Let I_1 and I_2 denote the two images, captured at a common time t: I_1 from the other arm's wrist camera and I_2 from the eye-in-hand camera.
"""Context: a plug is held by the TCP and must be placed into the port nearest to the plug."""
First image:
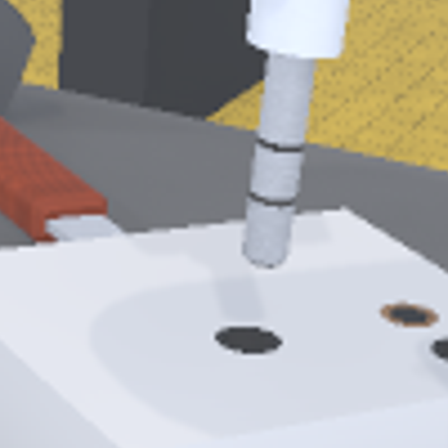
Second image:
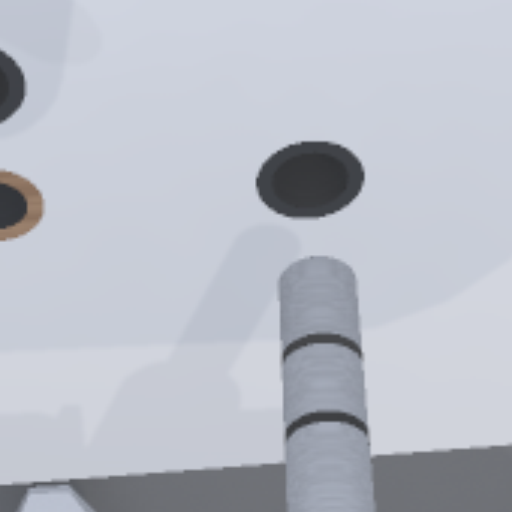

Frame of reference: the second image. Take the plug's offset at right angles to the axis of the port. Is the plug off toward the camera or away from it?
toward
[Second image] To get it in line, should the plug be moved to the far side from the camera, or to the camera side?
To the far side from the camera, 1.1 mm.
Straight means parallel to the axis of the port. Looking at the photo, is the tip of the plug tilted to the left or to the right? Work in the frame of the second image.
To the right.
